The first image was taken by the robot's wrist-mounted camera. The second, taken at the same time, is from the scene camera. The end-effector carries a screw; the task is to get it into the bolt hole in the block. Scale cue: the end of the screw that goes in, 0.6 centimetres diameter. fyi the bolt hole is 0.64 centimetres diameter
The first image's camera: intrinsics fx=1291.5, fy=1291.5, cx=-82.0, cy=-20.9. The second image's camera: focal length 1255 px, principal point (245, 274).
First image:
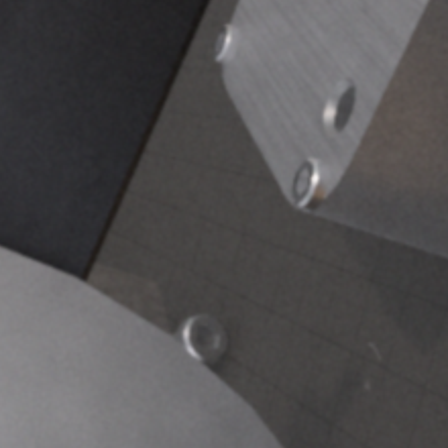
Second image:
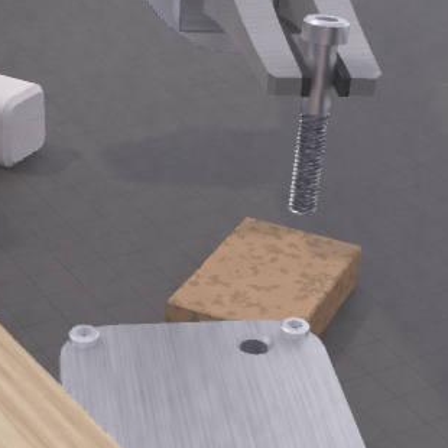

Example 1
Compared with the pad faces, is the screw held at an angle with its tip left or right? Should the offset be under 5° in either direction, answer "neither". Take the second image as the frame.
neither

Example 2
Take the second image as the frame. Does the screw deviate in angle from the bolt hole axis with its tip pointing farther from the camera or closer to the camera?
closer

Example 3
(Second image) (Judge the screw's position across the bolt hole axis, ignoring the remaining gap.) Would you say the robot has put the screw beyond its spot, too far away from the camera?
Yes

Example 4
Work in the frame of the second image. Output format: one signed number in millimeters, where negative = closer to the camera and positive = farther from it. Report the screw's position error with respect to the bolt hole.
5
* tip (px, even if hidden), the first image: (94, 100)
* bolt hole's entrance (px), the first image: (339, 107)
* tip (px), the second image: (302, 210)
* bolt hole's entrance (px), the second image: (254, 343)
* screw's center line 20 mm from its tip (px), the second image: (314, 118)
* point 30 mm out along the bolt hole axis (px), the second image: (264, 223)
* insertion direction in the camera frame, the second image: [-0.07, 0.86, 0.50]
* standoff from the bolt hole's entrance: 31 mm
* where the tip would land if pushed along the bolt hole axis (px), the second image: (289, 334)
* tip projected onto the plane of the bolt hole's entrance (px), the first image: (319, 173)

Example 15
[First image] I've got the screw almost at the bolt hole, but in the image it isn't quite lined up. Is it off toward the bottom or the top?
bottom
